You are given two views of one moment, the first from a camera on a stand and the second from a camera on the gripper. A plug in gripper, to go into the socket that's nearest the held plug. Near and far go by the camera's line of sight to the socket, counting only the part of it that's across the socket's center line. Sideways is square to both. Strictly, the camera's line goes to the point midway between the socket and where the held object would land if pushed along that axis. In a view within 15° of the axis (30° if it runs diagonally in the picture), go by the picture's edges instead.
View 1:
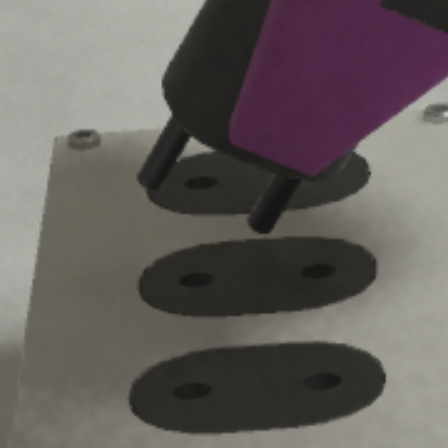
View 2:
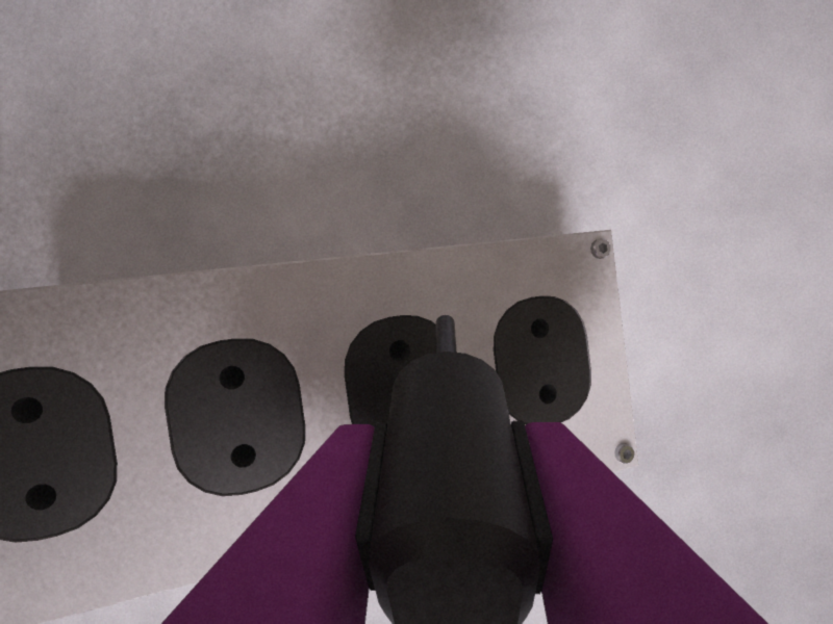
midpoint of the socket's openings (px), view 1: [257, 275]
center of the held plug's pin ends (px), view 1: [203, 204]
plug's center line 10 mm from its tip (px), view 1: [229, 161]
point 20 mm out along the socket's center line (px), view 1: [247, 156]
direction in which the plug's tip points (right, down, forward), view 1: [-0.45, 0.69, 0.57]
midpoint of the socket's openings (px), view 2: [404, 386]
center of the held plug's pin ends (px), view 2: [446, 354]
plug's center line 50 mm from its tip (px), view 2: [453, 581]
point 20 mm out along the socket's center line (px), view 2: [423, 404]
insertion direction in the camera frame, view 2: [-0.22, 0.00, 0.97]
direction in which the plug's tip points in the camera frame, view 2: [0.05, -0.52, 0.85]
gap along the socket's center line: 8.6 mm
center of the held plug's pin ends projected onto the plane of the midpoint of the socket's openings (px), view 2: [436, 350]
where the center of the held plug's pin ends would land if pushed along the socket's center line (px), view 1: [208, 254]

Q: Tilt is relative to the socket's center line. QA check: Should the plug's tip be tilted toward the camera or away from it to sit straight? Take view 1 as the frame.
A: The tip should be tilted 22° toward the camera.

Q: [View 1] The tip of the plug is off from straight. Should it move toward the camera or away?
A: toward

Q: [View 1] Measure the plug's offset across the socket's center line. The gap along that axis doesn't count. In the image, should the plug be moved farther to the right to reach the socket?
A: Yes

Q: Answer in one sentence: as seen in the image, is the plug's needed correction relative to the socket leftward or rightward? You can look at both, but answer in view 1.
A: Its needed correction is rightward.

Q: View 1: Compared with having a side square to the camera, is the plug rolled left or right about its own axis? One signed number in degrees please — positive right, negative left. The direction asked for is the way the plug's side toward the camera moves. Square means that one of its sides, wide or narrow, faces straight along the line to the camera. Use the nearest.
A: 15

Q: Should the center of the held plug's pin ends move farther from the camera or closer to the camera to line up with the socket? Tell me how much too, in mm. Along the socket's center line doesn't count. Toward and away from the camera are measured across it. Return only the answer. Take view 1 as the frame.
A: closer, 10.2 mm

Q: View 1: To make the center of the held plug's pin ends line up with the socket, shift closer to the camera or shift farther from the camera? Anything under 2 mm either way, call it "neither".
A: closer

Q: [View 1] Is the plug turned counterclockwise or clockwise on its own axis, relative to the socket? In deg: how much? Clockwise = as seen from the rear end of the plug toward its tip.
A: clockwise, 1°

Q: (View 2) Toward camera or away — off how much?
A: 2.5 mm away from the camera.

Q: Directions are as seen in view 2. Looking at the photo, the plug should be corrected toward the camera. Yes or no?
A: Yes

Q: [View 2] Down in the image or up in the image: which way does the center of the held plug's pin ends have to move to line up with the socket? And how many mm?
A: down, 12.4 mm

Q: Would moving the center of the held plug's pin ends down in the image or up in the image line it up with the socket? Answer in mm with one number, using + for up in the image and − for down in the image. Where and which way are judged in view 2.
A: -12.4
